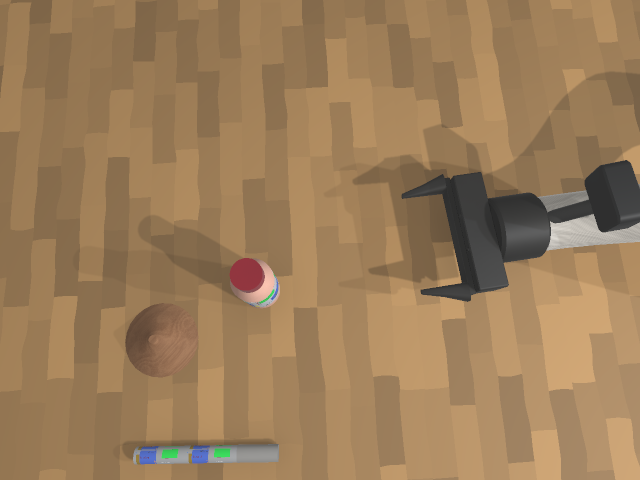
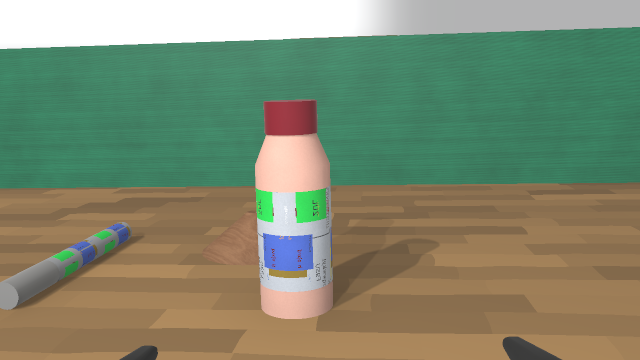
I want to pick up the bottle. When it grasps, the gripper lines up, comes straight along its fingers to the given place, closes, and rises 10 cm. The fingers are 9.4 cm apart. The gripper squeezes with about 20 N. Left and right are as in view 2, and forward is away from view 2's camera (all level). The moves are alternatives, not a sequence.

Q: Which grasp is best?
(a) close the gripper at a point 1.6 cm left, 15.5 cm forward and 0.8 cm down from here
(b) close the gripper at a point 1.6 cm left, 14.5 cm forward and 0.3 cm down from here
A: (a)

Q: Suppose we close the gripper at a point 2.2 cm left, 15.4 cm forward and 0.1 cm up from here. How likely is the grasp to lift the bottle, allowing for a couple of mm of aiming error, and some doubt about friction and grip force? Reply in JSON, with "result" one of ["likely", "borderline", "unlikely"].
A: {"result": "likely"}

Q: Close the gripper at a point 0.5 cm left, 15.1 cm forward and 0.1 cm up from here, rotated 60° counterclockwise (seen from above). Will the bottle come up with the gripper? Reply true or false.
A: false

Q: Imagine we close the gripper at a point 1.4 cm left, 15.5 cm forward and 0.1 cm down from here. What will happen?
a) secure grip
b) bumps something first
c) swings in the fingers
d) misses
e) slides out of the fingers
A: a

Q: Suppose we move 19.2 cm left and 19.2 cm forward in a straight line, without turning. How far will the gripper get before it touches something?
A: All the way

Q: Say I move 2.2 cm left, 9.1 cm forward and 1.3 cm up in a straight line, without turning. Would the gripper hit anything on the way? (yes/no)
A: no
